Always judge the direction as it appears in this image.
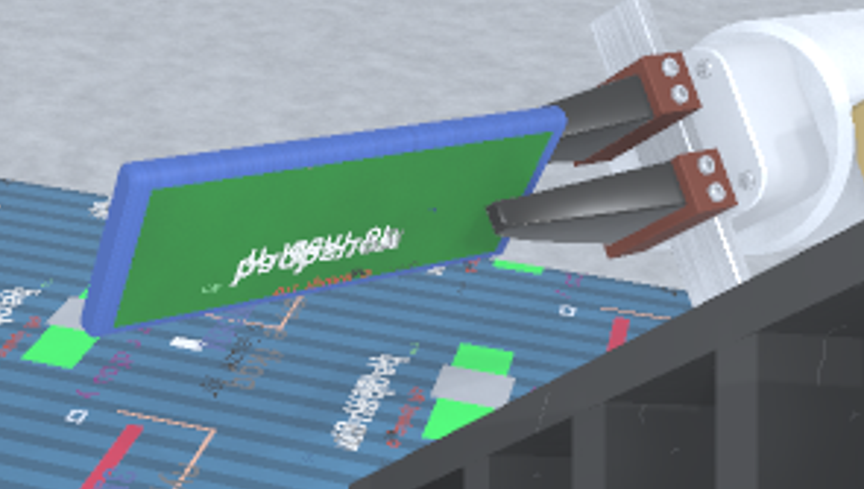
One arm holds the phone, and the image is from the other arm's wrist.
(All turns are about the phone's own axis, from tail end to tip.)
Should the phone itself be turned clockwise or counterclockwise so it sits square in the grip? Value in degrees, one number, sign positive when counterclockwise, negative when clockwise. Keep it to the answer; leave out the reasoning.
-31
